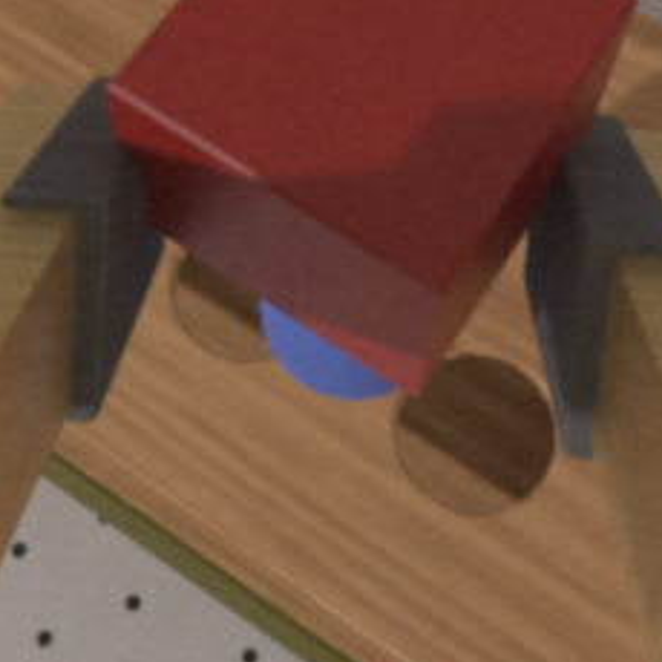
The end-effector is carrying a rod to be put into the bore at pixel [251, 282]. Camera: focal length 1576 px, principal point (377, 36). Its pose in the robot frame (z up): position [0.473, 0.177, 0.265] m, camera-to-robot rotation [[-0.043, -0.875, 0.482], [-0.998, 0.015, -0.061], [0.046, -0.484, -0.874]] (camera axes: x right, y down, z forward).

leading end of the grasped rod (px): (354, 308)
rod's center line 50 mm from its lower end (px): (369, 139)
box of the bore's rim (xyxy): [174, 210, 328, 357]
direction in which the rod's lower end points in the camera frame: [-0.04, 0.48, 0.87]
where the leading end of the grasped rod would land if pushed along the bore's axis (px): (345, 397)
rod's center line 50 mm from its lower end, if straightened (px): (371, 140)
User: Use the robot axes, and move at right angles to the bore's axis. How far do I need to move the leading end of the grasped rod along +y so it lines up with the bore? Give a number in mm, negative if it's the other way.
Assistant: 13.9
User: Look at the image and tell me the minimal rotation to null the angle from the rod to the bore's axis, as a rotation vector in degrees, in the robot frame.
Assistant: [0, 0, 0]
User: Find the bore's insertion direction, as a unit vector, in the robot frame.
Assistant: [0.00, 0.00, -1.00]
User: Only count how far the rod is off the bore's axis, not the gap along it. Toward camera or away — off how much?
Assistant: 18.1 mm toward the camera.
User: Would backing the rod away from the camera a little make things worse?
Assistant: No
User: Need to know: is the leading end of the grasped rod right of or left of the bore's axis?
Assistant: right
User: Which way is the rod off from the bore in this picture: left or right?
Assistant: right
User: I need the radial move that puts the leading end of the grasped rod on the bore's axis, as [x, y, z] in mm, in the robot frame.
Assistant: [18.4, 13.9, 0.0]
